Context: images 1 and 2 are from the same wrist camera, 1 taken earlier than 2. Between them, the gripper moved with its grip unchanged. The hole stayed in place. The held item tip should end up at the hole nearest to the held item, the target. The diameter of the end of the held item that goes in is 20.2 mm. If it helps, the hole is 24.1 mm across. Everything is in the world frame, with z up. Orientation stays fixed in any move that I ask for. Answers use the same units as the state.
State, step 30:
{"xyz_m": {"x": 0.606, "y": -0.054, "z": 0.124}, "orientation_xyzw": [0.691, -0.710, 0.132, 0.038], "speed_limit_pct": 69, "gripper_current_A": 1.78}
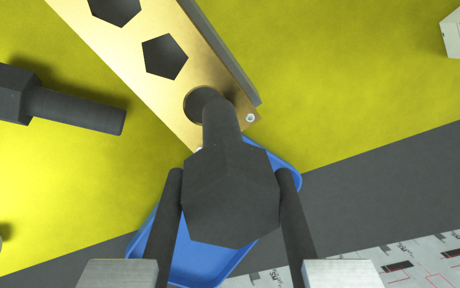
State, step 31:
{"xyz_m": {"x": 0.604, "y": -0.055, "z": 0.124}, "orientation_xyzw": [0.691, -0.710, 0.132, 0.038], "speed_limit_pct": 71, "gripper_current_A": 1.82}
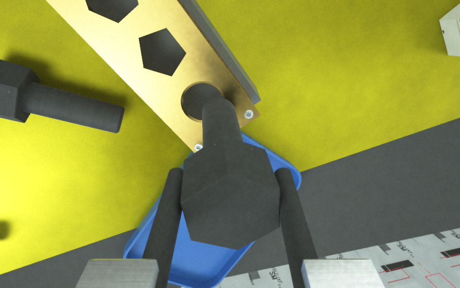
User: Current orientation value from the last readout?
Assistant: [0.691, -0.710, 0.132, 0.038]

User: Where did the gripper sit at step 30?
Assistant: {"x": 0.606, "y": -0.054, "z": 0.124}
